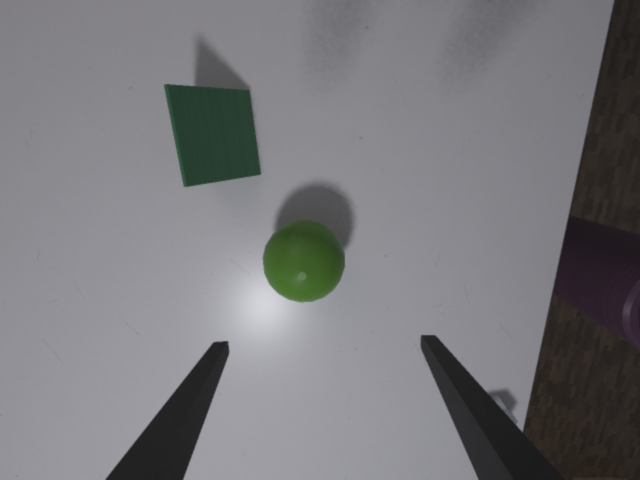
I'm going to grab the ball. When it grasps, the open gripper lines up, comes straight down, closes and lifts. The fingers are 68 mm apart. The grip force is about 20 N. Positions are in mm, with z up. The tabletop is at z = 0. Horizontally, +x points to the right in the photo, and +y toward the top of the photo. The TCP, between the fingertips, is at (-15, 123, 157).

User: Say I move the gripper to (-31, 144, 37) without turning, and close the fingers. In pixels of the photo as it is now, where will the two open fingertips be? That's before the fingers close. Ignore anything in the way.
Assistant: (248, 218) and (348, 215)

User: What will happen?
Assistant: The fingers miss it, and close on air.
